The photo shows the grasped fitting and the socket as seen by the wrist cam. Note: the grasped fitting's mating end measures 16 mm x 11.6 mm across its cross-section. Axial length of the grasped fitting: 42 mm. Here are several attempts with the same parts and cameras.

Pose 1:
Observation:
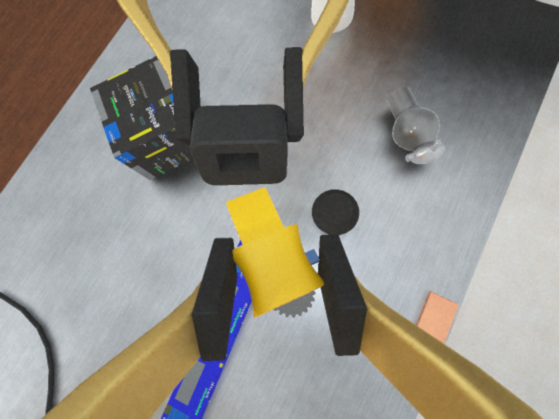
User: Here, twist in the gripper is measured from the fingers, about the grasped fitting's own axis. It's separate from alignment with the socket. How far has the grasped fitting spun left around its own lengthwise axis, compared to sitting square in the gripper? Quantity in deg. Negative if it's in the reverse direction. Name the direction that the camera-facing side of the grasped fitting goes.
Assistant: -1
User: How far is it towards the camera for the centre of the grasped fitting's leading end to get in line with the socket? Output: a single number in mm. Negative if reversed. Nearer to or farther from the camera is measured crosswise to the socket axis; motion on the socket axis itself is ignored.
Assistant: +0.3
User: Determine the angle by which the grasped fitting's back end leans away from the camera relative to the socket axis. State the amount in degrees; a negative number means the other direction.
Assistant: +4
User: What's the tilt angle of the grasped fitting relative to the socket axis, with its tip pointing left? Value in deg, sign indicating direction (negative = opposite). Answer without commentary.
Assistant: +22
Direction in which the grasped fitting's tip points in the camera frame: [-0.41, -0.86, 0.31]

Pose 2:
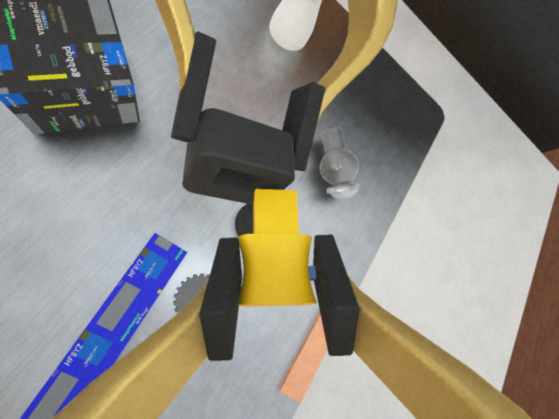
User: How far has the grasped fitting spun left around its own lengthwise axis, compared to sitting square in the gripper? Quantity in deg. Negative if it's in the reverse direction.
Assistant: -7
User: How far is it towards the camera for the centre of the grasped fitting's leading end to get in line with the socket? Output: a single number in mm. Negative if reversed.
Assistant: +5.3
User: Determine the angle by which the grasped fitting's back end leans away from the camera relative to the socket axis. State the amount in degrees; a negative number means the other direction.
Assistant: +3
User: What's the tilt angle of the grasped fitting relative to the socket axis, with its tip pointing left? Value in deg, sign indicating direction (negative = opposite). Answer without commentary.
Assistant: 0
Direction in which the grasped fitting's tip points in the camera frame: [-0.03, -0.93, 0.37]

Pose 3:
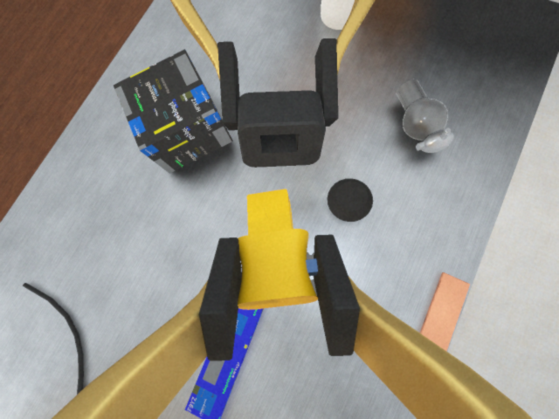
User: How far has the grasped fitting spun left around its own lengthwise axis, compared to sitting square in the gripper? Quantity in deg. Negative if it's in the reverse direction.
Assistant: +9
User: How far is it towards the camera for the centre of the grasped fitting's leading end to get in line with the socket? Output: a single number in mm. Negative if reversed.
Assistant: -2.1
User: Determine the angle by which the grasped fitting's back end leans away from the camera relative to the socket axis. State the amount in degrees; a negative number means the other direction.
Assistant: -2
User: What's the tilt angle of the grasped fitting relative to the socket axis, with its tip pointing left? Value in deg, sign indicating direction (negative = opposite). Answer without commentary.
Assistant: +1
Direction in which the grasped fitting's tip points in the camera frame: [-0.08, -0.87, 0.48]

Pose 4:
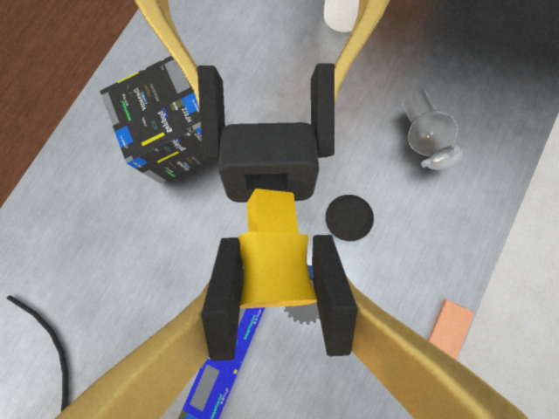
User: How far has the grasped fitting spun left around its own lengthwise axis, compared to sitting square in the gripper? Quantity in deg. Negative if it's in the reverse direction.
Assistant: -21
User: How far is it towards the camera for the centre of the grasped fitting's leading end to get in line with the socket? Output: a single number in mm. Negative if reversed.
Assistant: +1.7
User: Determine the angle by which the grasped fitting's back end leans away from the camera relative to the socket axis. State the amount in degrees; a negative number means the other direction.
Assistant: 0
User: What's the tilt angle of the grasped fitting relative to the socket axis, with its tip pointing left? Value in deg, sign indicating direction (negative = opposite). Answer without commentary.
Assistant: +3
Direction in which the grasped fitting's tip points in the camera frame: [-0.09, -0.90, 0.42]

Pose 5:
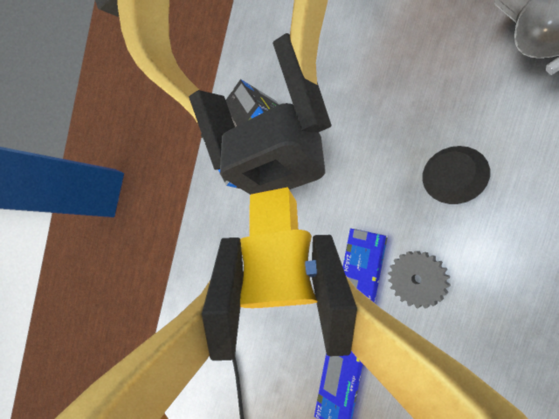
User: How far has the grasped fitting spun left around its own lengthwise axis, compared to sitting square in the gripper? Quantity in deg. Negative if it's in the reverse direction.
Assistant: +19
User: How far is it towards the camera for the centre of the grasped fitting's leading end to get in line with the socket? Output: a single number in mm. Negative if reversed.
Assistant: -0.2
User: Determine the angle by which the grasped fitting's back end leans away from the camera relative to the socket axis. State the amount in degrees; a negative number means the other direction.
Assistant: 0
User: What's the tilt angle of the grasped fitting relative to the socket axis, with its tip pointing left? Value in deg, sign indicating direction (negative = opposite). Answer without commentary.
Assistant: 0
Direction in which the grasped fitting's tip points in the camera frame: [-0.04, -0.90, 0.43]

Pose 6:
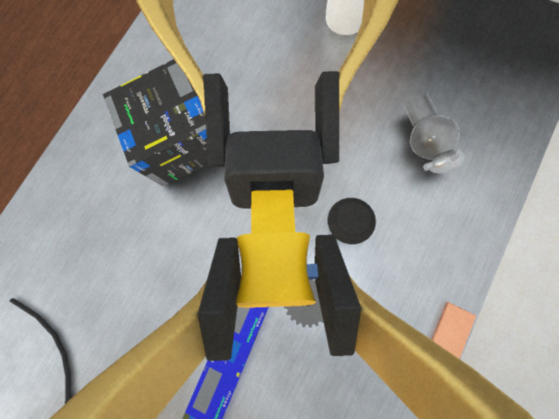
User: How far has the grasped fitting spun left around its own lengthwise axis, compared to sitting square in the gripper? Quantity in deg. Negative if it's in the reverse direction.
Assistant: 0
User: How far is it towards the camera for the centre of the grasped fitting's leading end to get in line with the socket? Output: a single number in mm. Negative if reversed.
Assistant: 0.0
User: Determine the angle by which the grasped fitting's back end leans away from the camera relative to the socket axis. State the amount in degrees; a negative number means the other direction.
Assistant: 0
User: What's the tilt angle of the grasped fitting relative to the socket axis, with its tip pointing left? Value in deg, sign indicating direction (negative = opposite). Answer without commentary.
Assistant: 0
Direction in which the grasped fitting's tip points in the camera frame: [-0.04, -0.90, 0.43]

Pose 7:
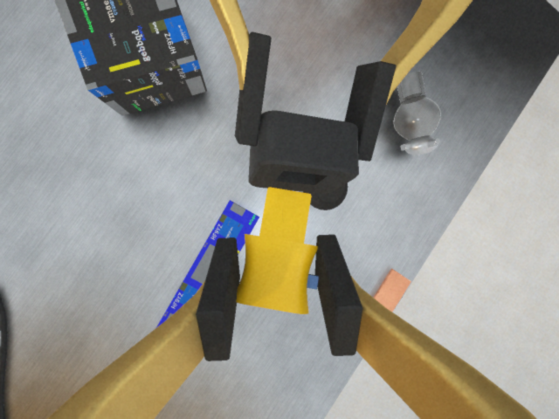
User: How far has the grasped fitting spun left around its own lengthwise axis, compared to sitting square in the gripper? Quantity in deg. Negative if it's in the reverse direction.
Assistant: +1
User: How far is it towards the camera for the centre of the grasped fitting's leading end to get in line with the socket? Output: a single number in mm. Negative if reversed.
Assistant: -1.4
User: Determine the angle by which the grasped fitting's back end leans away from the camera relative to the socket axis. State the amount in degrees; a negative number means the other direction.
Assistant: +4
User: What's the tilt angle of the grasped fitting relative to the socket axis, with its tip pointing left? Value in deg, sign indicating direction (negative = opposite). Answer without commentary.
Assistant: -8
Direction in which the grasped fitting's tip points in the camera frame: [0.17, -0.98, 0.13]

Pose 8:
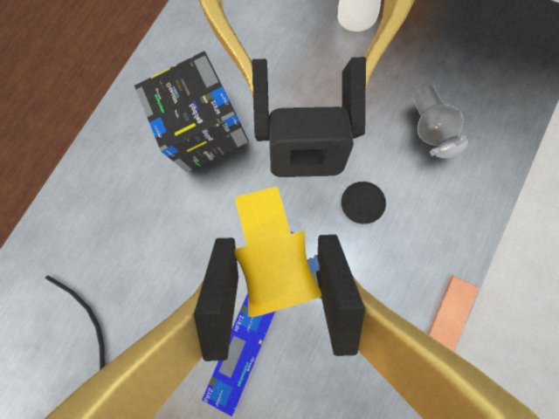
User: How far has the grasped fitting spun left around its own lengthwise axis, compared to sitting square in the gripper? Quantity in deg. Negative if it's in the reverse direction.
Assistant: -2
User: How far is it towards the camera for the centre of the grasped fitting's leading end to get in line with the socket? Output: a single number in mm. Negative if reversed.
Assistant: -20.3
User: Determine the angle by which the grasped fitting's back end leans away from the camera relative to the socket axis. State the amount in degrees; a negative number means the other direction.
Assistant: +17
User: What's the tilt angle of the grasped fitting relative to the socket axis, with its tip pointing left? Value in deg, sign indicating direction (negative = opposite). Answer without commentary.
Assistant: +13
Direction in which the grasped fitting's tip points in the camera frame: [-0.26, -0.95, 0.14]
